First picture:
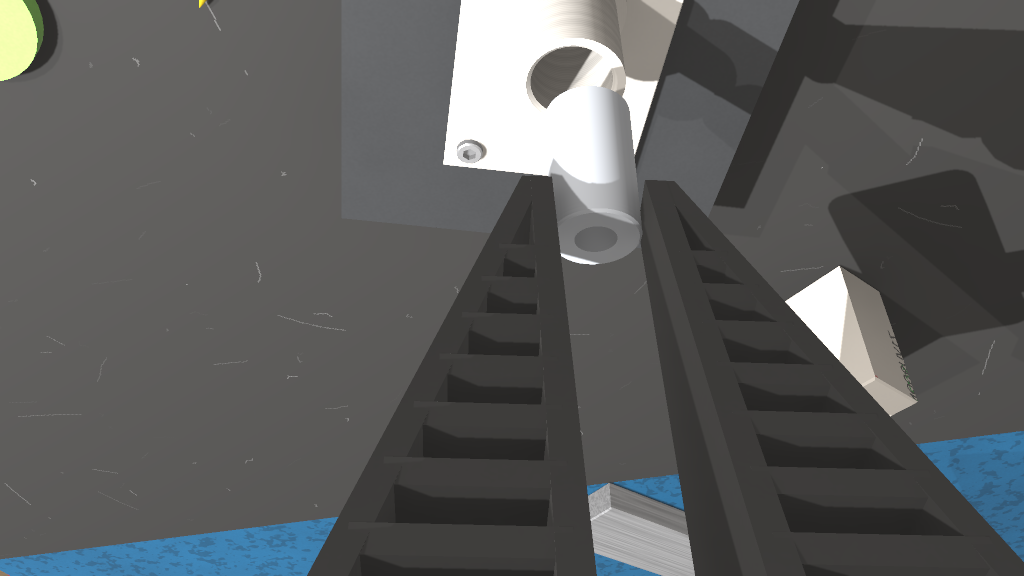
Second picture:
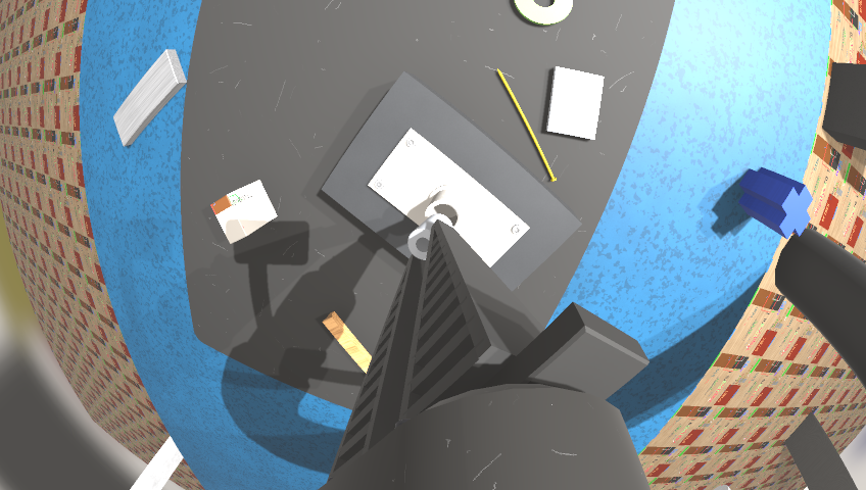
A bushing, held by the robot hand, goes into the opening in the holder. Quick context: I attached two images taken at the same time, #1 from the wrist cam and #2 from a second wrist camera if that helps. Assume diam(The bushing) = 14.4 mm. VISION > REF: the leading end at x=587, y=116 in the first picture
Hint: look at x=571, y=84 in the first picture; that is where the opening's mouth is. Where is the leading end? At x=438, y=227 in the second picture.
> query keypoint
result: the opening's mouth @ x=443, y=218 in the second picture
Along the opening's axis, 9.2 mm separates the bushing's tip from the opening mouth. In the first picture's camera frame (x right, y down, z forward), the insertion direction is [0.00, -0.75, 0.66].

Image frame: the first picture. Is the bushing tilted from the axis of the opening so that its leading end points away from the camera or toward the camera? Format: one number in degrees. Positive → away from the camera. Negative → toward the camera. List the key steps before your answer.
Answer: Leading end at x=587, y=116
20 mm back along its center line: x=593, y=209
If it were straight, that would be at x=594, y=197
The difference has a component of 13.0 px away from the camera
At about 4.64 px/mm, that's 13.0 / 4.64 = 2.8 mm
Its tail end leans asin(2.8 / 20) = 8° that way, so its leading end points toward the camera
Answer: -8

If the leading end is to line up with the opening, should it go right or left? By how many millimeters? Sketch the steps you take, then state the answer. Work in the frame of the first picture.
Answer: Leading end at x=587, y=116, opening at x=571, y=84
Gap along the axis ≈ 9.2 mm
Pushed straight in, it lands at x=584, y=84
Its miss has a component of 12.7 px right
Scale that way ≈ 5.69 px/mm
Offset = 12.7 / 5.69 = 2.2 mm
Answer: 2.2 mm left
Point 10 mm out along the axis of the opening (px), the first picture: x=574, y=120
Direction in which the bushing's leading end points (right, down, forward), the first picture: [-0.01, -0.84, 0.55]
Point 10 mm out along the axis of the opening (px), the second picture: x=440, y=224
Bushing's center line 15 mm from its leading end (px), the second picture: x=430, y=237
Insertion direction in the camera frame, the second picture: [0.15, -0.40, 0.91]
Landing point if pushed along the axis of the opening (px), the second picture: x=441, y=221
